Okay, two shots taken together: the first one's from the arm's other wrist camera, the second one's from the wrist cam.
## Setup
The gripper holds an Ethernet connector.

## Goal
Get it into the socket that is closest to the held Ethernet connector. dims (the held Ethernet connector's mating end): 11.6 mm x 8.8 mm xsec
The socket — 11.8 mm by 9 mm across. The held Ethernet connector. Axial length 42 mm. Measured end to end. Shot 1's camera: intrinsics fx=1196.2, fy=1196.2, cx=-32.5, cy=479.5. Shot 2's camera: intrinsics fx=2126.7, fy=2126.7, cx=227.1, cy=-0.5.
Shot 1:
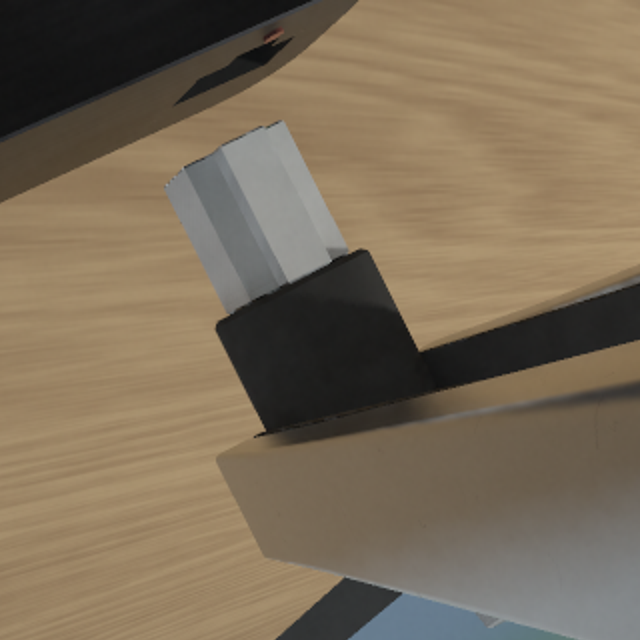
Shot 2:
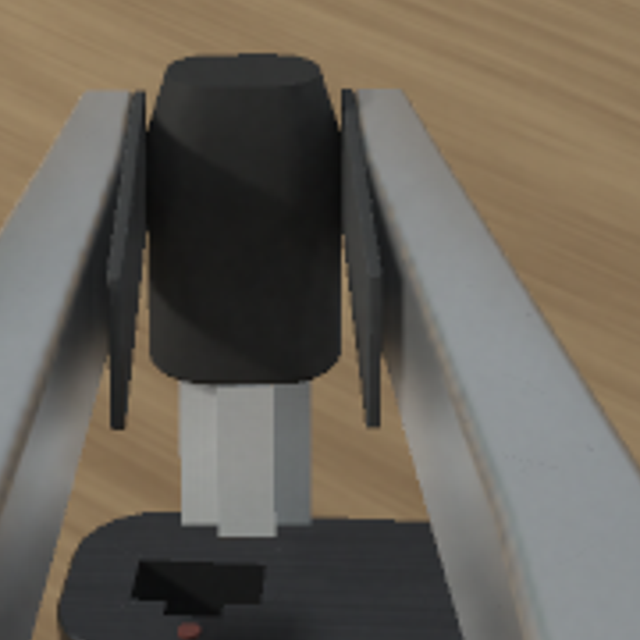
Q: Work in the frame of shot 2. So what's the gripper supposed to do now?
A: Roll the Ethernet connector 5.0° clockwise, as seen from its back end. Move the Ethernet connector 4 mm to the left and 1 mm toward the viewer. Then push it straight in.
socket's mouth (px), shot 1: (233, 71)
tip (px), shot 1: (221, 153)
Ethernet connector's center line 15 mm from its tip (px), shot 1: (288, 285)
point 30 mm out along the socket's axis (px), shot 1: (367, 337)
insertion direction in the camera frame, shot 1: [-0.45, -0.89, -0.01]
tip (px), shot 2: (246, 508)
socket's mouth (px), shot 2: (198, 581)
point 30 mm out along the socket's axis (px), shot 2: (194, 277)
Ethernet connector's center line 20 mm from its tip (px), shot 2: (244, 305)
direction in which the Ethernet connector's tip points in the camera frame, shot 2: [0.01, 0.96, 0.28]
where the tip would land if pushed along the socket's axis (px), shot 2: (246, 573)
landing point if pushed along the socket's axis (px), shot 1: (191, 94)
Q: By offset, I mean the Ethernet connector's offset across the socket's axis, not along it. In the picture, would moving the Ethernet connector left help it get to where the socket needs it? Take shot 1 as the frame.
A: No
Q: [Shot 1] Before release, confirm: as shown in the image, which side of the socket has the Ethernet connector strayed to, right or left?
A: Left
